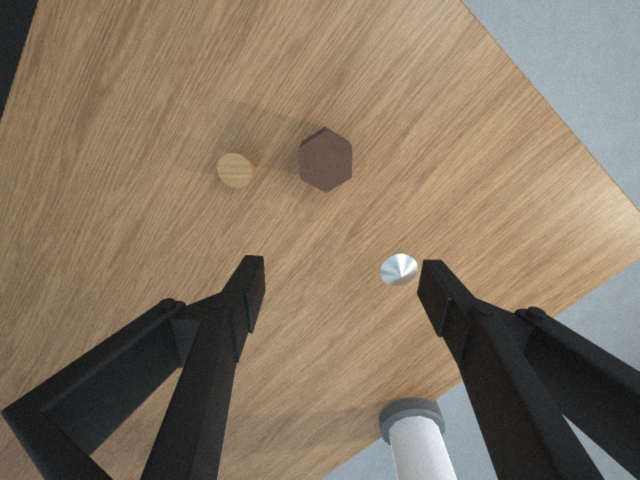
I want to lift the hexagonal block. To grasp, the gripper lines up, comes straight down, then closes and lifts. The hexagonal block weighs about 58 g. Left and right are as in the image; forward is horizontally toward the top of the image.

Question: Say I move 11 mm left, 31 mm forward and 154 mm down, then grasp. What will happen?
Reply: It's held firmly, and lifts cleanly.
